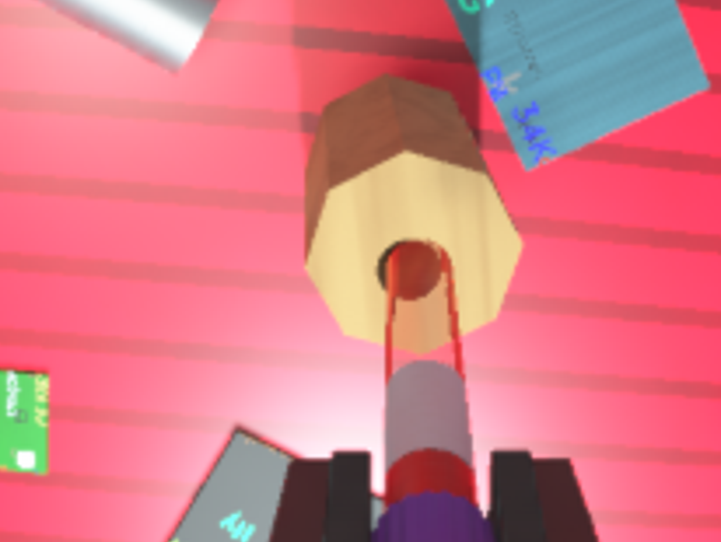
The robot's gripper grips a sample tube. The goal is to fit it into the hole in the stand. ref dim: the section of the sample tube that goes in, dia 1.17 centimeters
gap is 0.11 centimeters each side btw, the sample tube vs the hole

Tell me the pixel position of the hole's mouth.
(409, 270)

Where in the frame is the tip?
(419, 267)

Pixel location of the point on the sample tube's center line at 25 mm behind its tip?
(422, 323)

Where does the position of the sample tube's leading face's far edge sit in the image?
(425, 294)

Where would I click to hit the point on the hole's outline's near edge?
(403, 239)

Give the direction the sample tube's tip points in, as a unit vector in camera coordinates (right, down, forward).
[0.00, -0.41, 0.91]

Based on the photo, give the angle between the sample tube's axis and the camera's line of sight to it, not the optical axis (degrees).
21

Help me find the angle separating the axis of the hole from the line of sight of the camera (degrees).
22

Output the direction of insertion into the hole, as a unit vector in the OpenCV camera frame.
[-0.06, -0.41, 0.91]

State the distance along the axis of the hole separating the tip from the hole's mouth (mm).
37.5

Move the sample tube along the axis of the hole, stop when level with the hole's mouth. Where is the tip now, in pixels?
(404, 200)

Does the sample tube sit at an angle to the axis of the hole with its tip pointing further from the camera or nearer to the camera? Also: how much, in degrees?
1° further

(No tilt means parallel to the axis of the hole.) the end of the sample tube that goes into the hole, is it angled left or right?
right

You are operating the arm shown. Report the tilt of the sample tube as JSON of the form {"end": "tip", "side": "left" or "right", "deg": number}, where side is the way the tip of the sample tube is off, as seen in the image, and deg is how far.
{"end": "tip", "side": "right", "deg": 4}

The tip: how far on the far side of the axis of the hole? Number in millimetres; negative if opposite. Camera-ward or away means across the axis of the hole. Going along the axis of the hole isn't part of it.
-15.3

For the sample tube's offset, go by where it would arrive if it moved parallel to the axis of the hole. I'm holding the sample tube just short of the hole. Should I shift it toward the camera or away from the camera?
I should shift it away from the camera.

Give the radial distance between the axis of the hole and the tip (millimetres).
15.4
